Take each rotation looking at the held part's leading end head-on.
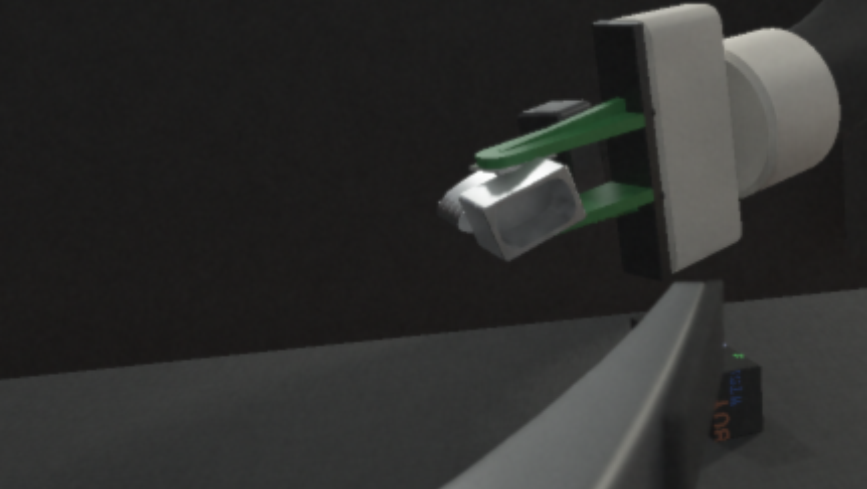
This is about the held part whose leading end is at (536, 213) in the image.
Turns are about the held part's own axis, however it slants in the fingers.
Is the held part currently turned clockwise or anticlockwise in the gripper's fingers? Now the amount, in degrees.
14.1 degrees anticlockwise

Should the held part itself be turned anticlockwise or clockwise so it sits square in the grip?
Clockwise
